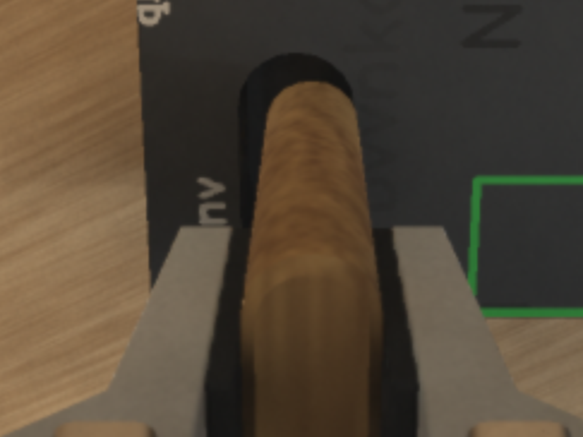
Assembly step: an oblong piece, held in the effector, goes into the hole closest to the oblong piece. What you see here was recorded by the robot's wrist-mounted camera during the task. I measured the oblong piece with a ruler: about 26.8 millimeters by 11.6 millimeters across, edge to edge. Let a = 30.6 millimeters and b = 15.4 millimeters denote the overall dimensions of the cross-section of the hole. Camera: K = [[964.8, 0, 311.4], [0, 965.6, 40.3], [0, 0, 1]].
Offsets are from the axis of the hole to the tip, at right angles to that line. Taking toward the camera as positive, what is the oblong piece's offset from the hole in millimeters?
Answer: -1 mm
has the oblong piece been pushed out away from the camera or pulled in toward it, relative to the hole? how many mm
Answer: pushed out away from the camera, 1 mm
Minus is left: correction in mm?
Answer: -2 mm
